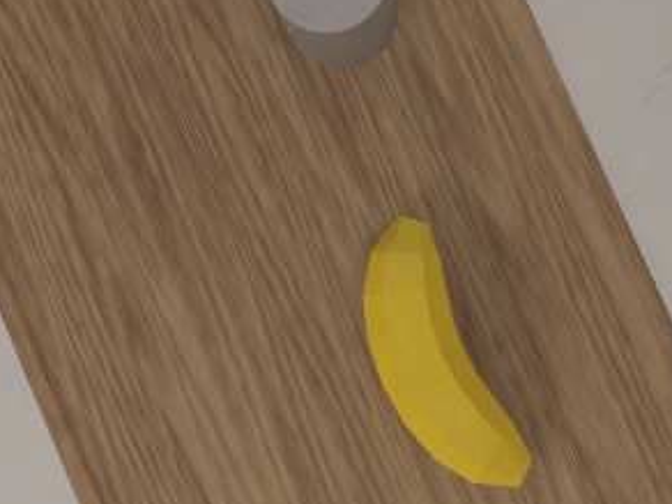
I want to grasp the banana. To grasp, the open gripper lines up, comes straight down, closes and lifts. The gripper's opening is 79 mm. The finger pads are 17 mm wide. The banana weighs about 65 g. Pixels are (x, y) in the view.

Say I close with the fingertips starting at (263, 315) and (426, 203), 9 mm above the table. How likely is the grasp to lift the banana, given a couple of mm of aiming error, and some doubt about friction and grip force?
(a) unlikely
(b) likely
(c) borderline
c
